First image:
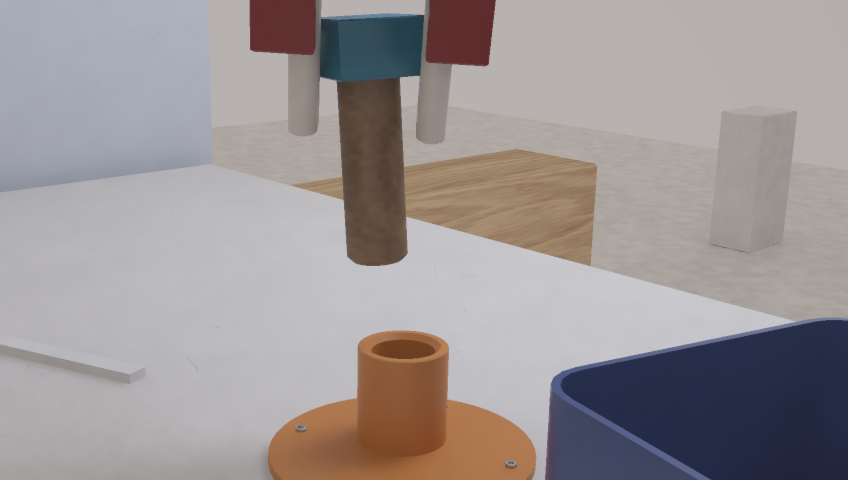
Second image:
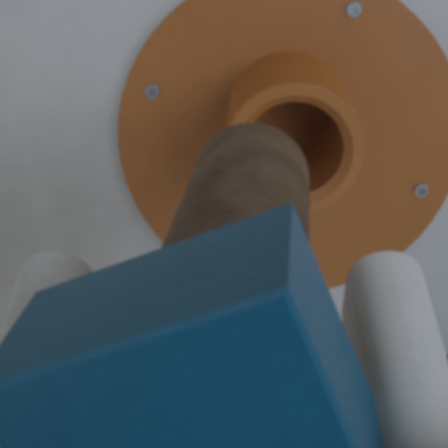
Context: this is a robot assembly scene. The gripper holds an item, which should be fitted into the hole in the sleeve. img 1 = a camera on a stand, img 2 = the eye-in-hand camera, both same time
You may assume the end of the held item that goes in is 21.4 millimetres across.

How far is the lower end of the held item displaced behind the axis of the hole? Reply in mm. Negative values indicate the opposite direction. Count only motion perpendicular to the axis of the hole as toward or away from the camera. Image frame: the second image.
-6.6

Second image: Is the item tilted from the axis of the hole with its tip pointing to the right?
yes

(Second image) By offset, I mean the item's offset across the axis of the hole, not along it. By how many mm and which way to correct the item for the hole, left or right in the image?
9.0 mm right

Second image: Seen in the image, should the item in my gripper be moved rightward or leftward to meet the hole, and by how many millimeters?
Rightward, 9.0 mm

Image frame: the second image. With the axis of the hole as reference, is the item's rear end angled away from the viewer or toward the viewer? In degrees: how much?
toward, 1°

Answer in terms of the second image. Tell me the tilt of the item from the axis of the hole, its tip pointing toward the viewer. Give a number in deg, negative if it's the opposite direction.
-1
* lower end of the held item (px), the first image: [377, 259]
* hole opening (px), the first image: [403, 345]
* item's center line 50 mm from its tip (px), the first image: [370, 117]
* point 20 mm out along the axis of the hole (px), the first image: [404, 291]
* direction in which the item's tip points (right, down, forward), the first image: [0.04, 0.97, 0.24]
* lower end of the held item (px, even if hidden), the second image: [252, 173]
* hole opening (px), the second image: [294, 151]
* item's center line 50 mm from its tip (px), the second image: [227, 301]
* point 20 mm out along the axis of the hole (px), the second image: [299, 183]
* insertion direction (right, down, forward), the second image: [0.04, -0.32, 0.95]
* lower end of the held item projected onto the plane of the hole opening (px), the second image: [253, 127]
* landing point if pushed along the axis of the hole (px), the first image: [376, 339]
